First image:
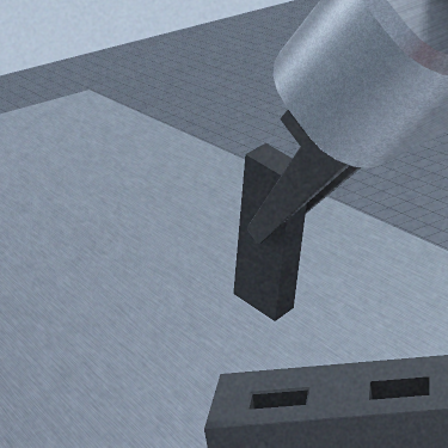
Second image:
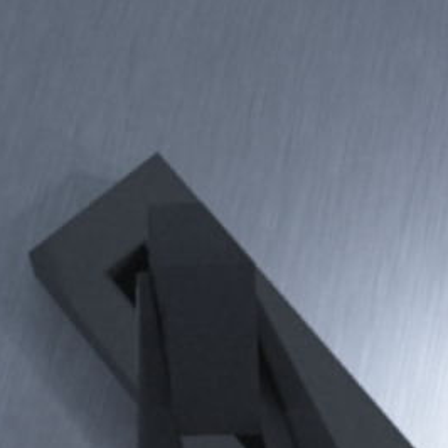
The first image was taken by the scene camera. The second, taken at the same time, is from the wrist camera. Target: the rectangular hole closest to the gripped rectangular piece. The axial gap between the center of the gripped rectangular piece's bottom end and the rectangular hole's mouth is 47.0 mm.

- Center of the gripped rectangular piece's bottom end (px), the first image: (263, 300)
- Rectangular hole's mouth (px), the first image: (278, 398)
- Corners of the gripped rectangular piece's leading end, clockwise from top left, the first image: (233, 293), (252, 281), (293, 308), (275, 321)
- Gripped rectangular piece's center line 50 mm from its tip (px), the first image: (273, 208)
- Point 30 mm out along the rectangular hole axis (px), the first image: (268, 337)
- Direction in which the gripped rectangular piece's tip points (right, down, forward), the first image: [-0.11, 0.81, 0.57]
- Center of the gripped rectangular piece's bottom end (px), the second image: (176, 257)
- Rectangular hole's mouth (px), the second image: (154, 292)
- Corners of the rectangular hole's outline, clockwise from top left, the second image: (105, 271), (143, 241), (203, 313), (165, 344)
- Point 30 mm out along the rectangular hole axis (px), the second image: (164, 273)
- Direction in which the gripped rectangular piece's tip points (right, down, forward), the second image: [0.09, -0.11, 0.99]
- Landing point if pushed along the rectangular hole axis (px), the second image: (158, 289)
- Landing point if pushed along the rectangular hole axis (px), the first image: (279, 396)

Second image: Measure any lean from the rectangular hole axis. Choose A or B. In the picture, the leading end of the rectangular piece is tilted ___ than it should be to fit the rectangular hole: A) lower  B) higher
B

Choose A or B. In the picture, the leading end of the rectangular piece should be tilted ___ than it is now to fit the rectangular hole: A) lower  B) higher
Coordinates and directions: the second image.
A

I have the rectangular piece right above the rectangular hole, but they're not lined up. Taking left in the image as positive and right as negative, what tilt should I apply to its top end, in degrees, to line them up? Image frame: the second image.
-3°

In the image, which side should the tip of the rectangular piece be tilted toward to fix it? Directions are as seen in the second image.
Left

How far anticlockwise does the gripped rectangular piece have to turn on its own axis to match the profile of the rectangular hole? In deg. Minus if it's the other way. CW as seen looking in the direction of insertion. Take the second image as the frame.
36

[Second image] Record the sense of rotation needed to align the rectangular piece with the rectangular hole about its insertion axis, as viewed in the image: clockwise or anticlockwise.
anticlockwise

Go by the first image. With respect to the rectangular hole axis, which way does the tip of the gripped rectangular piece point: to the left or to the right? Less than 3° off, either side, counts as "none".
Left

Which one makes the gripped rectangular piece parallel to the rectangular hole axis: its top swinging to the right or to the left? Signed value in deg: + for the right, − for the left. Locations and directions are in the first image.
-11

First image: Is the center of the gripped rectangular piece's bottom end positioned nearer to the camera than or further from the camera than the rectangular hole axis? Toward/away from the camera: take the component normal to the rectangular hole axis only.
Further

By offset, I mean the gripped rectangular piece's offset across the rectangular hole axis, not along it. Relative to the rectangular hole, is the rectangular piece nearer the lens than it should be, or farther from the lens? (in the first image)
Farther
